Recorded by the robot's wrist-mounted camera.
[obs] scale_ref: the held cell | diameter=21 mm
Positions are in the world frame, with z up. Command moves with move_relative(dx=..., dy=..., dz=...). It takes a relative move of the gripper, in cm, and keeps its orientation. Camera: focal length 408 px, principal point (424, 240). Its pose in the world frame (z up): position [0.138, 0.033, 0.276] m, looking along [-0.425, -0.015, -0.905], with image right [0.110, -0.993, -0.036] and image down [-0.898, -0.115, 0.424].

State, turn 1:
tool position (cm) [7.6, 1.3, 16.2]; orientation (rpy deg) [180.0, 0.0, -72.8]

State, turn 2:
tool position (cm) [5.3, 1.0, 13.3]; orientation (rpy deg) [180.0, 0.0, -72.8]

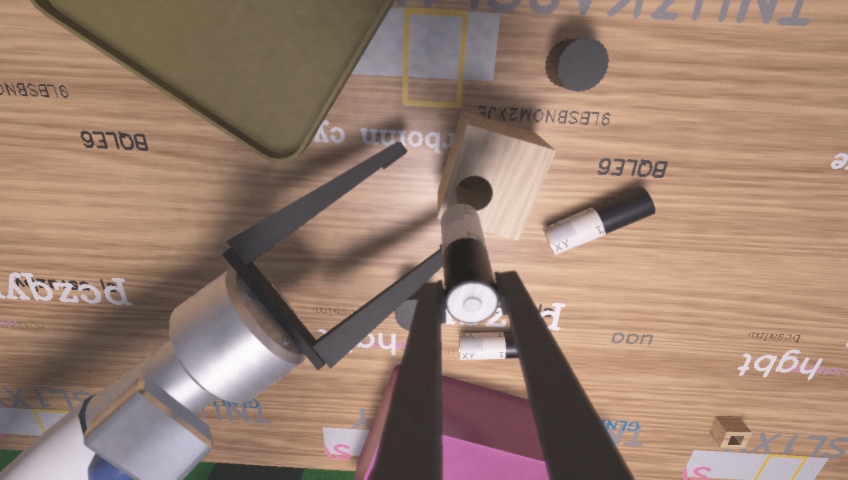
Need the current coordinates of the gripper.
[5.3, 1.0, 13.3]
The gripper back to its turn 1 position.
move_relative(dx=2.3, dy=0.3, dz=2.9)
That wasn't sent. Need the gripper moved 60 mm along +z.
move_relative(dx=0.0, dy=0.0, dz=6.0)
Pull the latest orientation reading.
[180.0, 0.0, -72.8]
